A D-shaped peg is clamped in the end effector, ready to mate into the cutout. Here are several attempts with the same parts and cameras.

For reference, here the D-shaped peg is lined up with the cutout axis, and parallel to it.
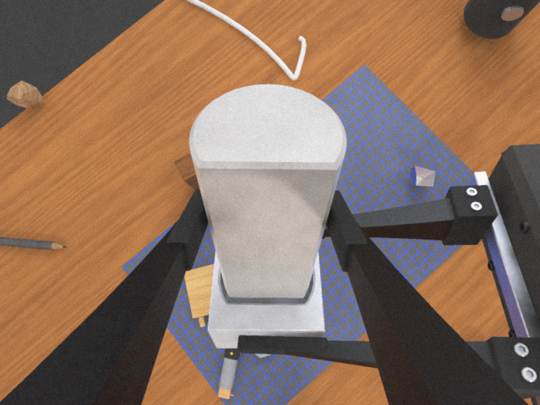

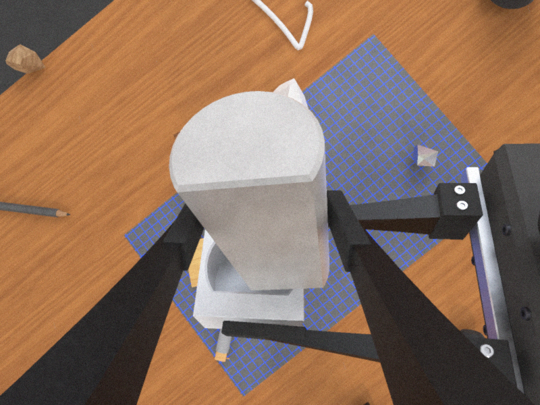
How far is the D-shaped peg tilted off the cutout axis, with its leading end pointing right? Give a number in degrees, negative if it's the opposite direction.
10

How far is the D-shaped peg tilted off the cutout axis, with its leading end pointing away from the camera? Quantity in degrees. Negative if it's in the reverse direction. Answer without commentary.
-1

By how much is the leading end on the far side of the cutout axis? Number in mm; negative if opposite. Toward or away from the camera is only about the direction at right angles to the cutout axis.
-1.5

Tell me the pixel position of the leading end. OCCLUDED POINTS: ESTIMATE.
(286, 265)

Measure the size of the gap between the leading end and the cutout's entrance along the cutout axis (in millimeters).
3.2 mm

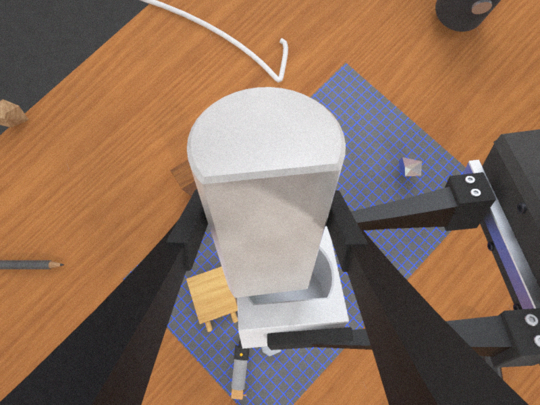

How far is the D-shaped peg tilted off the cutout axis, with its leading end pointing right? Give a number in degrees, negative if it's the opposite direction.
1

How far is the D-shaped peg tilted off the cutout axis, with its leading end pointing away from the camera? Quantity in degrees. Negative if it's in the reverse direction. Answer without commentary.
3

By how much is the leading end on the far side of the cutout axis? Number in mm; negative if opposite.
-2.2

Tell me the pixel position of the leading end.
(268, 270)

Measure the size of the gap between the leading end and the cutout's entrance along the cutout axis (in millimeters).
6.7 mm

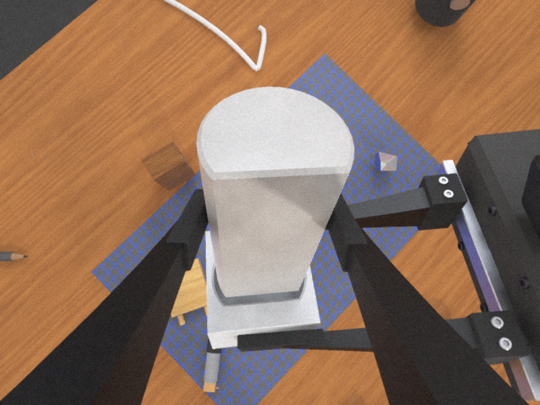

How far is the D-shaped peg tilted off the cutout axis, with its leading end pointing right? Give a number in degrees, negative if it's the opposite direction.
0

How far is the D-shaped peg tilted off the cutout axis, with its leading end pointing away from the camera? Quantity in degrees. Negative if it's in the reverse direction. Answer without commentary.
0

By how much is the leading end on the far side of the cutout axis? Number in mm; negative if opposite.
0.1

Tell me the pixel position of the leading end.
(260, 270)

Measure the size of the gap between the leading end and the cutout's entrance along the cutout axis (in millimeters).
3.3 mm

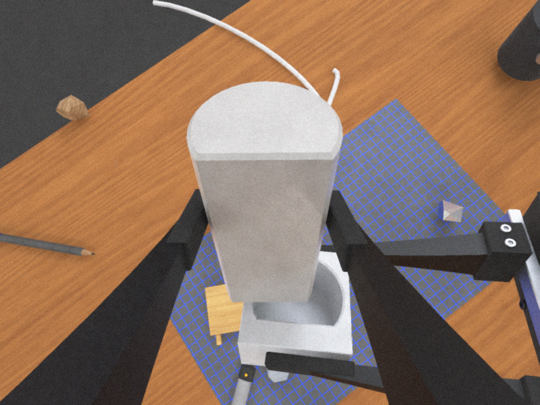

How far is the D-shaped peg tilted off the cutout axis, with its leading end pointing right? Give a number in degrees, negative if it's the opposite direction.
1

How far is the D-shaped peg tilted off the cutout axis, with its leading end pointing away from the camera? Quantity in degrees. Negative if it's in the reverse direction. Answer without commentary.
1

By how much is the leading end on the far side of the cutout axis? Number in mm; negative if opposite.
1.2

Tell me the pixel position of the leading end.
(269, 279)

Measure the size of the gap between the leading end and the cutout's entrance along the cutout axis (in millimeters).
9.7 mm

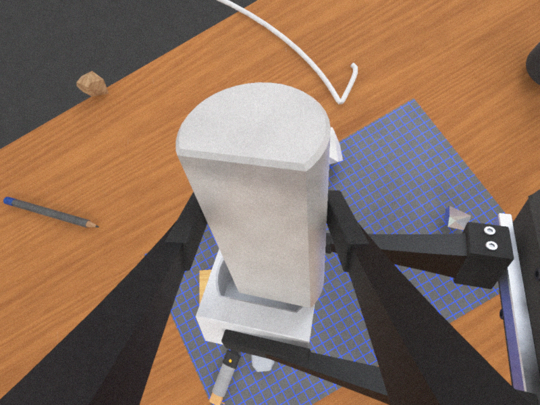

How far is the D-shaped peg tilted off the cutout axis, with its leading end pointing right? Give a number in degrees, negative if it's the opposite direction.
7

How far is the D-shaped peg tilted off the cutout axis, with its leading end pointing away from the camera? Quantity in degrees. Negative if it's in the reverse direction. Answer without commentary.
2

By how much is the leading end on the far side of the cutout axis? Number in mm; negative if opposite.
-1.5

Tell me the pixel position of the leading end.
(280, 277)

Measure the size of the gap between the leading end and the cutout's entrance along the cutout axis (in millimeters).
2.5 mm
